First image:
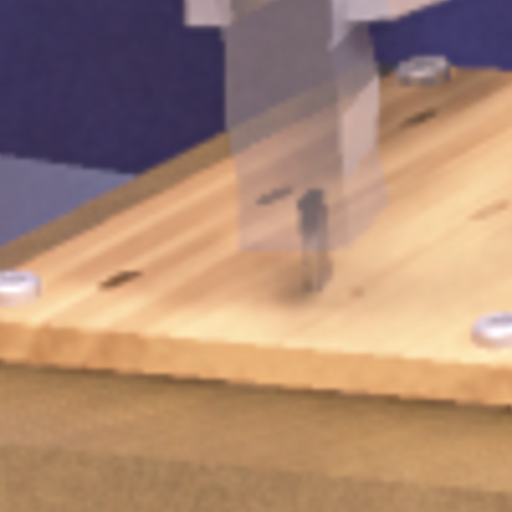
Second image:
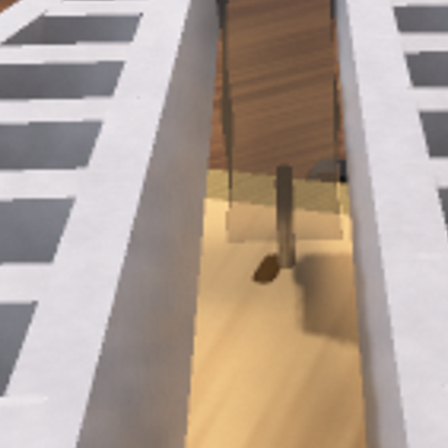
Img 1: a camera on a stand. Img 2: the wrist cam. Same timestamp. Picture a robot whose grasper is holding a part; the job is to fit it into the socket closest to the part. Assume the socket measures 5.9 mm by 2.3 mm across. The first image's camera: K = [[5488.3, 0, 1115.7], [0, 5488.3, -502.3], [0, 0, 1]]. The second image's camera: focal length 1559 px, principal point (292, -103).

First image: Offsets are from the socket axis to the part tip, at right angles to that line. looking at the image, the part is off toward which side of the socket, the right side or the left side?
the left side
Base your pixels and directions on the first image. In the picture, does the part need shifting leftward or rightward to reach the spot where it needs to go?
It needs shifting rightward.
